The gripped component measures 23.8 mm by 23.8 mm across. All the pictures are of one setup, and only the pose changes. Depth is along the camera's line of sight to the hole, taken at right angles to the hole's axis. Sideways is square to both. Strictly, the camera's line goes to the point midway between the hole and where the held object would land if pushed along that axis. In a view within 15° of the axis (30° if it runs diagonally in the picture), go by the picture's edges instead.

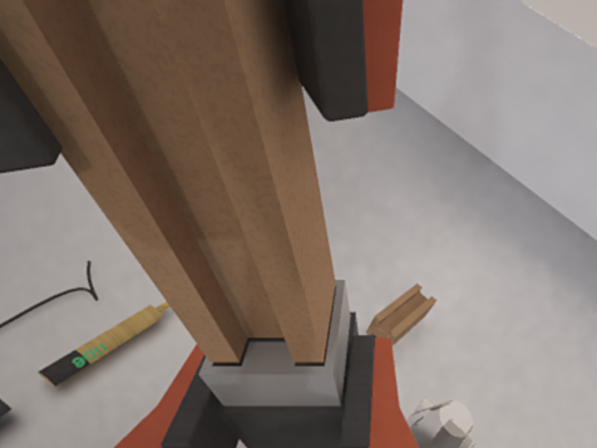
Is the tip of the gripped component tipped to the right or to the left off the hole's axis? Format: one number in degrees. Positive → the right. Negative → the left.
0
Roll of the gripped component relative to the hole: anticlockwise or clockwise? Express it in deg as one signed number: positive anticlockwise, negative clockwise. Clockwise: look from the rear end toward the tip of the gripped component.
0
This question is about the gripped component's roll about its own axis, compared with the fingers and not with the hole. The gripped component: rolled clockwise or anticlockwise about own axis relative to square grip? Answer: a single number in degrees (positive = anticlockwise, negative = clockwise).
-22
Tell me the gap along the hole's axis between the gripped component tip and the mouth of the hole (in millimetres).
0 mm

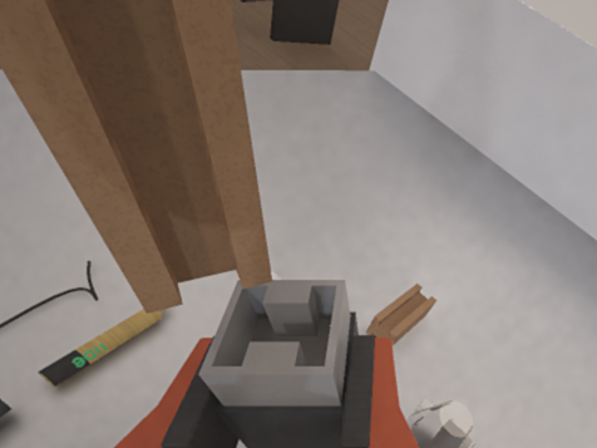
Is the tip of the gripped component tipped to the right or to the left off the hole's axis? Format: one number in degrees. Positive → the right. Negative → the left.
-7
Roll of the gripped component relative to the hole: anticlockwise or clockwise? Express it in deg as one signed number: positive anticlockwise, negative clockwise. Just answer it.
29
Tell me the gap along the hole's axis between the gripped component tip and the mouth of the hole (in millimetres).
12 mm

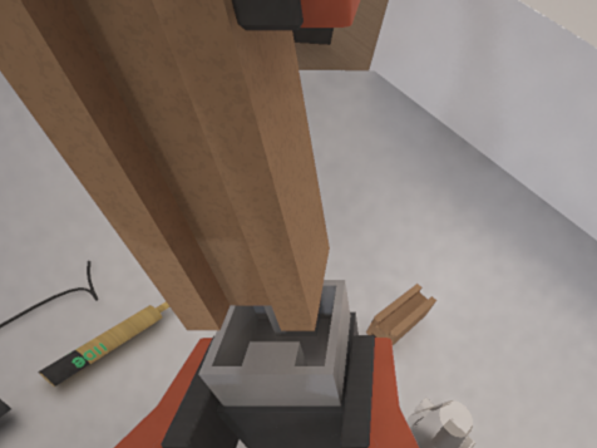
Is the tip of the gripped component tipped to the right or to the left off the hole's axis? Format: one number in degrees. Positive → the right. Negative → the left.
0
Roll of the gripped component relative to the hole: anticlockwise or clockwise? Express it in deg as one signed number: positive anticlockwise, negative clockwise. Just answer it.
0
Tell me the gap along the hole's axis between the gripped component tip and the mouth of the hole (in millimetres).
11 mm

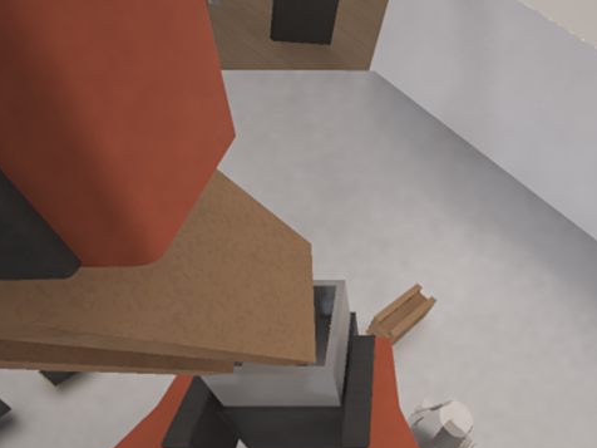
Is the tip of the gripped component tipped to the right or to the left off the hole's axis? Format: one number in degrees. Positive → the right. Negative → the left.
26
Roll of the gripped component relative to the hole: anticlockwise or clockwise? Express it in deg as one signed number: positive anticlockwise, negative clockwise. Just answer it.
2
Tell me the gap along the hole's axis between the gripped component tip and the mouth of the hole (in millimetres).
10 mm

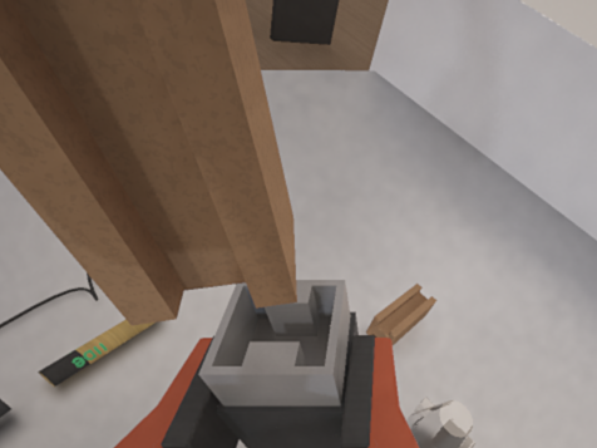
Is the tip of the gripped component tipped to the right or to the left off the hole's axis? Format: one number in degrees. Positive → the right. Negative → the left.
-1
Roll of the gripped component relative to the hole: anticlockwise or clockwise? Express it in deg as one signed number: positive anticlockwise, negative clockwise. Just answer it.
12
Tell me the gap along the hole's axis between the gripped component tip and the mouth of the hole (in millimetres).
23 mm

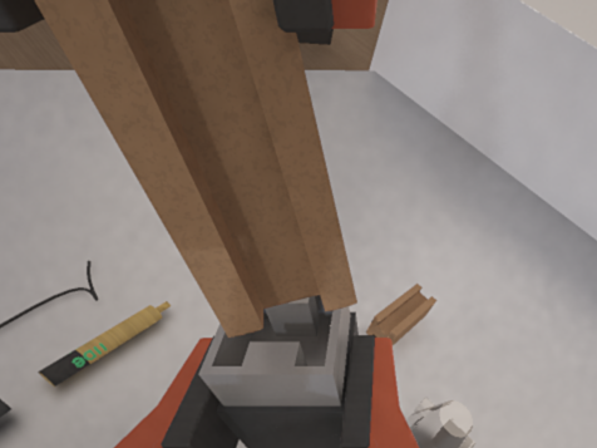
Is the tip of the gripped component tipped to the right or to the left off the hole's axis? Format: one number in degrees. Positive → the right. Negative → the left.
2
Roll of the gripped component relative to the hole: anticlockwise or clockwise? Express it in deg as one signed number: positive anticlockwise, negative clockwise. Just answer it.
17
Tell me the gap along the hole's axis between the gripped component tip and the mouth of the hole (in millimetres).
11 mm

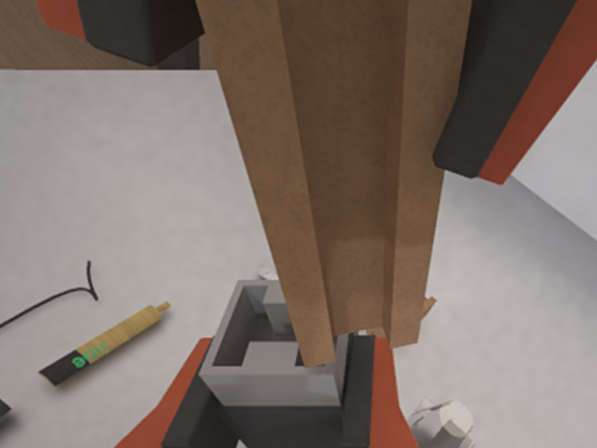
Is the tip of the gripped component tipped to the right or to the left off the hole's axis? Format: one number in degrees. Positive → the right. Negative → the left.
-2
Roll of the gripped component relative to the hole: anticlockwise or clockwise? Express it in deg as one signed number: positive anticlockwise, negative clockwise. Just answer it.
16
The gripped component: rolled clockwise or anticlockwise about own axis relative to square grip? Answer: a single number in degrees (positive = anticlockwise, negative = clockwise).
17
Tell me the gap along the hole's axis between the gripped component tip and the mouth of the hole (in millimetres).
2 mm

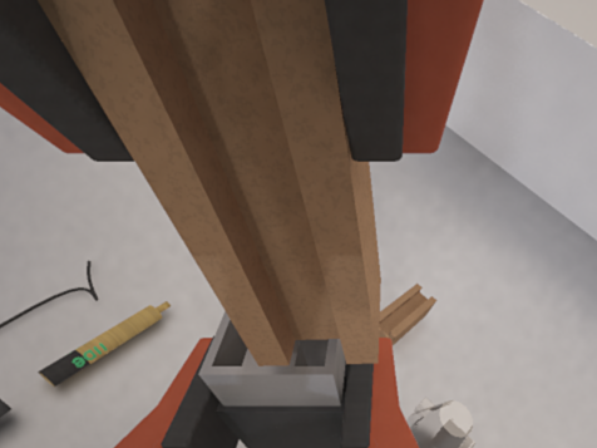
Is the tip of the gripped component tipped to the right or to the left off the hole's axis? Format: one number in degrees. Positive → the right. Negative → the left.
2
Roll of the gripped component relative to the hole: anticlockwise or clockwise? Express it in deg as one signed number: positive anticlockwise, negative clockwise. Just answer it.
0
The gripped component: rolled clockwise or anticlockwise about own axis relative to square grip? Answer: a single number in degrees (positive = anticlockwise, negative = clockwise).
0
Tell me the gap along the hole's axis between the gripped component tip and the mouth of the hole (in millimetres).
3 mm
